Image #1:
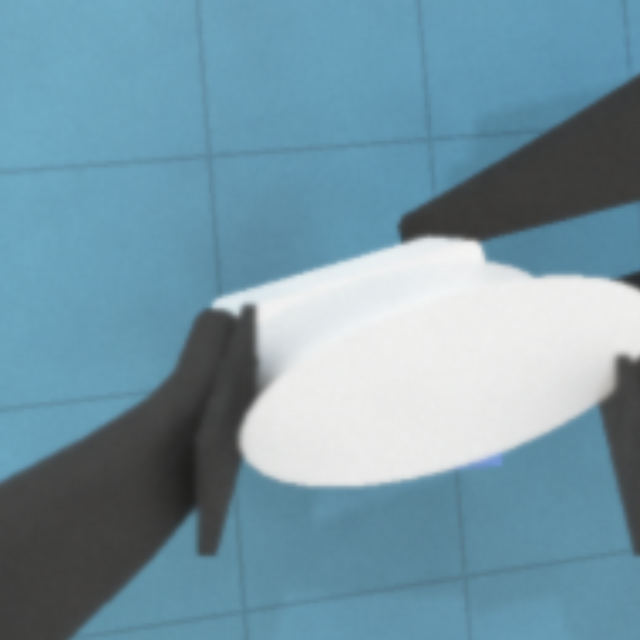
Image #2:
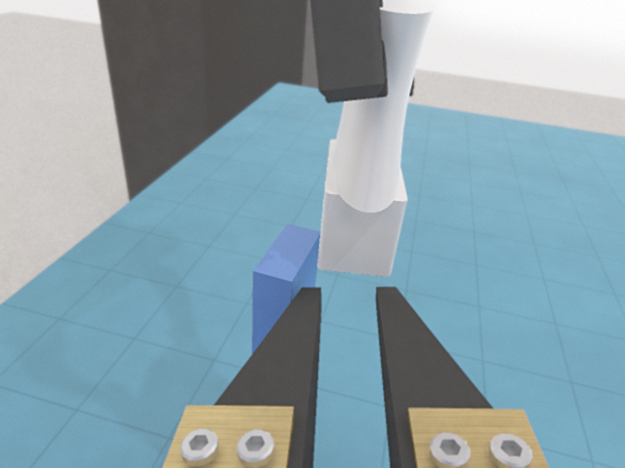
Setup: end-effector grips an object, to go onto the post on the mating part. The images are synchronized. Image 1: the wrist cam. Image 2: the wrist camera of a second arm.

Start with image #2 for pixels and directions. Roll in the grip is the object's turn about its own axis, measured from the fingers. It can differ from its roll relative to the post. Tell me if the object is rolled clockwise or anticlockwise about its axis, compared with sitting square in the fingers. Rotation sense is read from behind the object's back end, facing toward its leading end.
Anticlockwise
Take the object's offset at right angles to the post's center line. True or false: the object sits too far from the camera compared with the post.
True
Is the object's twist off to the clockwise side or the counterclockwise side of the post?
counterclockwise
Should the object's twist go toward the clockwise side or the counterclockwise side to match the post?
clockwise
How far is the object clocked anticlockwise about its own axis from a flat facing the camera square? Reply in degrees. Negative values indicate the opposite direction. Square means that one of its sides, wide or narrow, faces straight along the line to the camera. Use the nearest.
5.2
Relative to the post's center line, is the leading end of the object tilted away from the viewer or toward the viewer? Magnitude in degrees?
0.0°
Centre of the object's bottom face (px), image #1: [342, 331]
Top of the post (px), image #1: [418, 434]
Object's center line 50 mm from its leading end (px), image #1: [439, 371]
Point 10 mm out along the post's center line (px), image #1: [437, 445]
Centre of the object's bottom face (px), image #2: [353, 238]
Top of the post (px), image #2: [289, 250]
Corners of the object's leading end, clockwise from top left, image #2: [323, 205], [383, 211], [390, 278], [316, 270]
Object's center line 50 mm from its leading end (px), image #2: [384, 36]
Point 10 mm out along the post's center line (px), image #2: [291, 216]
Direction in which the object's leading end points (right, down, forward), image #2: [-0.08, 0.83, 0.55]
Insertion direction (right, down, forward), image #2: [-0.08, 0.83, 0.55]
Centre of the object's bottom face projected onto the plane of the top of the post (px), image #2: [352, 242]
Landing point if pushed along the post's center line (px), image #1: [340, 330]
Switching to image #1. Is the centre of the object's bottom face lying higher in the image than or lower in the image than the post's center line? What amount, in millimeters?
Higher, 14 mm
